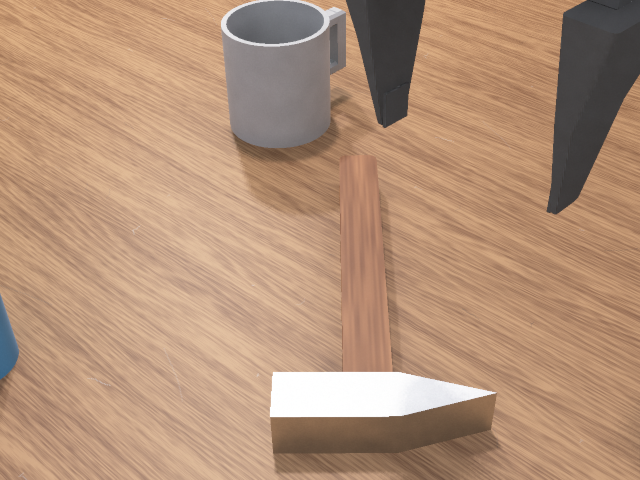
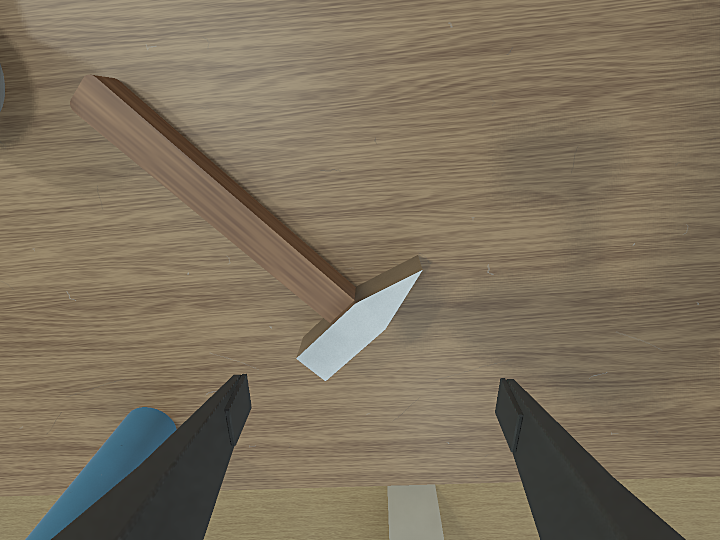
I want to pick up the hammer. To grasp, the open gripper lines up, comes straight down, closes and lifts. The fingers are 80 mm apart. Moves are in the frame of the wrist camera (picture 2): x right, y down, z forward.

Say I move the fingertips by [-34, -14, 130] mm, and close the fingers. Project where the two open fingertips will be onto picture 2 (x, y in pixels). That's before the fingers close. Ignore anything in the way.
[255, 308] and [375, 309]

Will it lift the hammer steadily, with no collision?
No
